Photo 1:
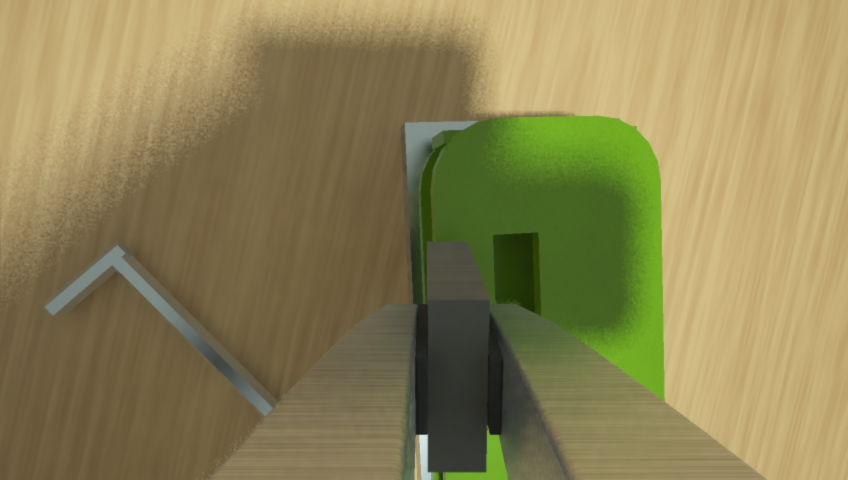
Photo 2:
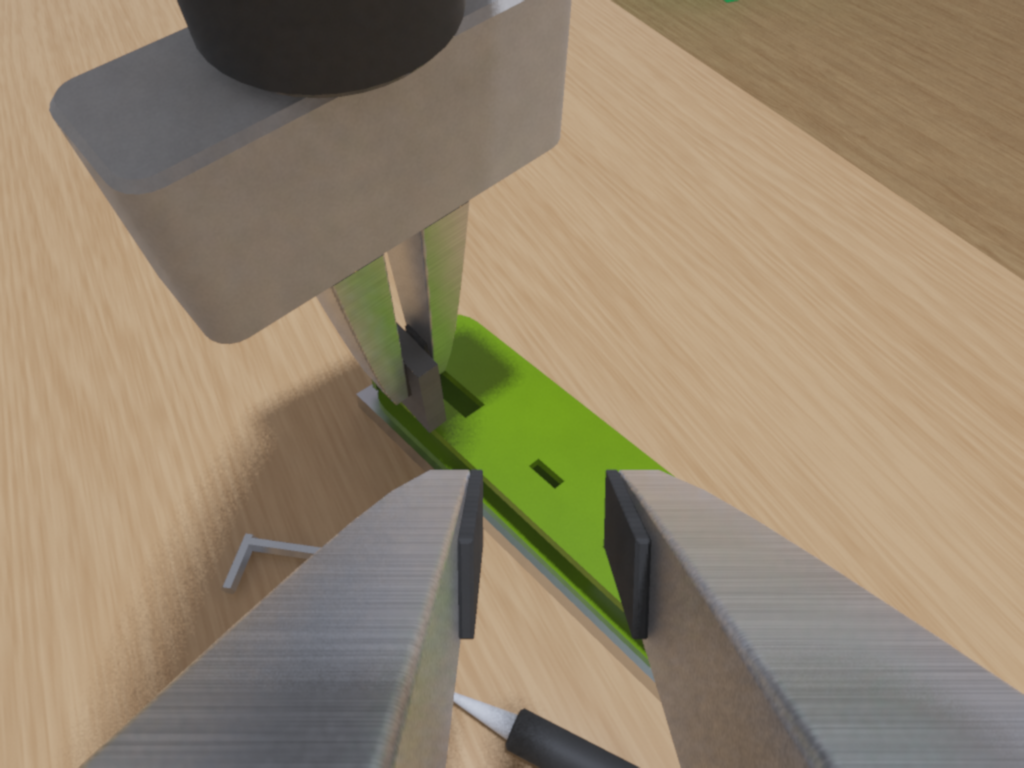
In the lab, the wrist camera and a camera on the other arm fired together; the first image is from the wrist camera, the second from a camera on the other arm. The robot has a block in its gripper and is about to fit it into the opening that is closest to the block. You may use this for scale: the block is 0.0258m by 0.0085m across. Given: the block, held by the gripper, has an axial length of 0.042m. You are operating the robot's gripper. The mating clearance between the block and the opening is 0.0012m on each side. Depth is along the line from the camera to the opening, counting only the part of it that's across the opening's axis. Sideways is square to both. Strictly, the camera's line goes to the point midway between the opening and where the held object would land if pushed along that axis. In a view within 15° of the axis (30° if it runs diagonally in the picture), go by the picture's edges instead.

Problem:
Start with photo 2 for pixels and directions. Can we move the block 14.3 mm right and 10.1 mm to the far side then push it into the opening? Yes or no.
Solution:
No. Swing the block's rear end 4° right and 11° to the far side, pivoting on its leading end. Then make that move, and guide it straight in.
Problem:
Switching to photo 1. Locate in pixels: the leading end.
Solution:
(446,300)
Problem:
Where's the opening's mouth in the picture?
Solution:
(518,295)
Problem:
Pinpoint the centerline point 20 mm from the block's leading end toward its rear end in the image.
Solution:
(450,333)
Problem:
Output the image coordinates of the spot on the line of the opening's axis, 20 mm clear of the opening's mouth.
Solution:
(552,311)
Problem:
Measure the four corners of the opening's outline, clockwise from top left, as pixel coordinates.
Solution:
(492,234), (538,232), (542,353), (497,357)
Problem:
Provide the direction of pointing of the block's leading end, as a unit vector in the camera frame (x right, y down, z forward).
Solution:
[0.00, -0.18, 0.98]
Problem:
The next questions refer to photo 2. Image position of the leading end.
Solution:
(418,404)
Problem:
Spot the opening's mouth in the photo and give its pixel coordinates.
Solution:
(452,391)
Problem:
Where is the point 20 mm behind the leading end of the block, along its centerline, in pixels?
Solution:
(412,379)
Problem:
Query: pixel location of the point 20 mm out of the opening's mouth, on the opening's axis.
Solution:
(452,358)
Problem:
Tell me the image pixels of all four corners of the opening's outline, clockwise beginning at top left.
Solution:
(421,379), (441,366), (485,404), (465,418)
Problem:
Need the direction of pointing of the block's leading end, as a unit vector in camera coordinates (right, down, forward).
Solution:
[-0.01, 0.50, 0.87]
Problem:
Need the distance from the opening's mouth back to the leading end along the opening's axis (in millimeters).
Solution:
4.6
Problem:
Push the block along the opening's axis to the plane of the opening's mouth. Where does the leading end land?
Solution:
(418,412)
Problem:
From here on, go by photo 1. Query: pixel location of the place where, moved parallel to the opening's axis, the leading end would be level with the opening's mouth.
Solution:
(442,297)
